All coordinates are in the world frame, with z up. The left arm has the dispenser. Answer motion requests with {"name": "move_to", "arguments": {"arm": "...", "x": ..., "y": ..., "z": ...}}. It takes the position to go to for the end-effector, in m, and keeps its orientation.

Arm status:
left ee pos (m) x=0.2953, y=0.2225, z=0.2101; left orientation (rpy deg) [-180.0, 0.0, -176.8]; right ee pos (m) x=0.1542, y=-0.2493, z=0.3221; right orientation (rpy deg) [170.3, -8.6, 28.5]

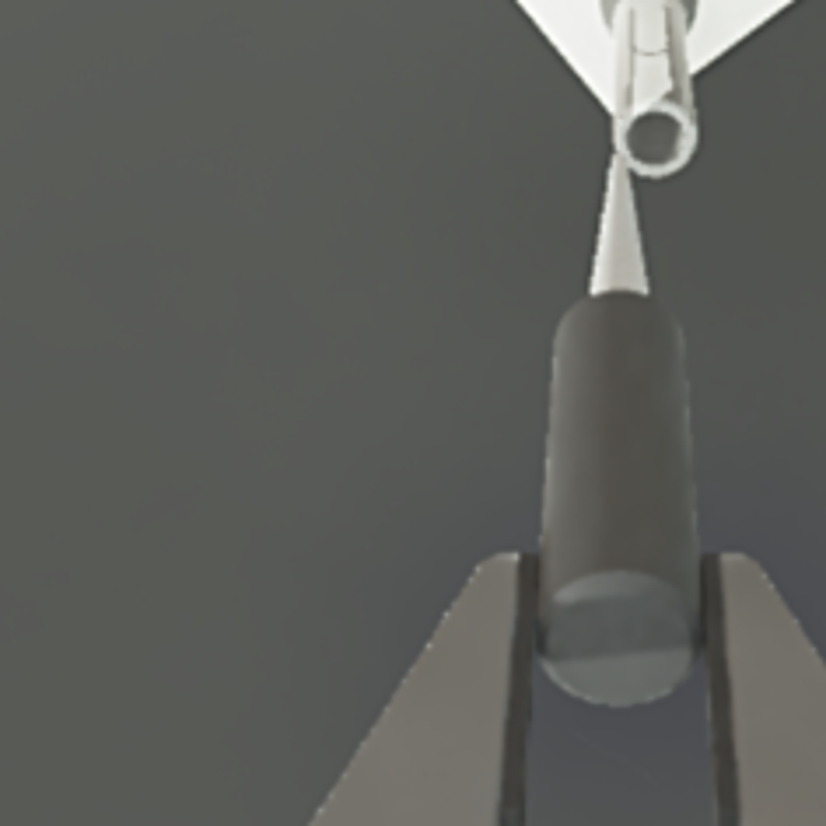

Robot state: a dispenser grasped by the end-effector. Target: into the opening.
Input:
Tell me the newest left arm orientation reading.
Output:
[-180.0, 0.0, -176.8]
